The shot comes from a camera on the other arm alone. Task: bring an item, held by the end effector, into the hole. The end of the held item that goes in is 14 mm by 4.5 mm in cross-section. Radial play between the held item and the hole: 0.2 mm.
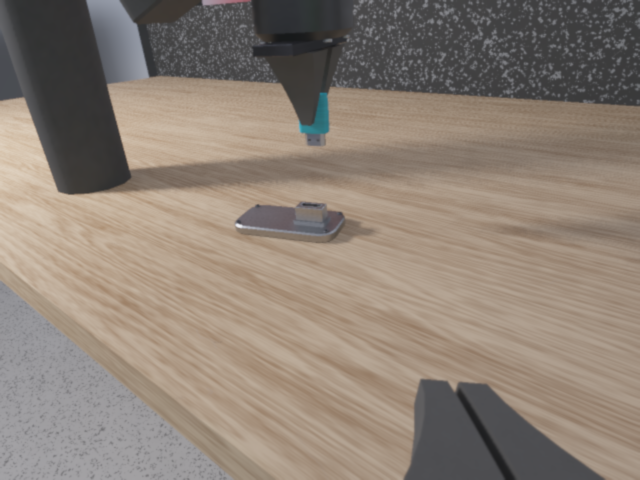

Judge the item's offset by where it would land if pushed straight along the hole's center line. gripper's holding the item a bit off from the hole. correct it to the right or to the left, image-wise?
to the left

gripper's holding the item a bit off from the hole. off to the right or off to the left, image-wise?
to the right
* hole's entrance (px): (310, 205)
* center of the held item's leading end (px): (315, 145)
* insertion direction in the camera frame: [0.05, 0.88, 0.47]
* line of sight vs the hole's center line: 67°
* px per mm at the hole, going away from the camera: 0.5
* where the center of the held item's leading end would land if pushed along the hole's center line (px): (319, 203)
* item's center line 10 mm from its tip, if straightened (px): (314, 130)
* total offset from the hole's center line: 6.7 mm
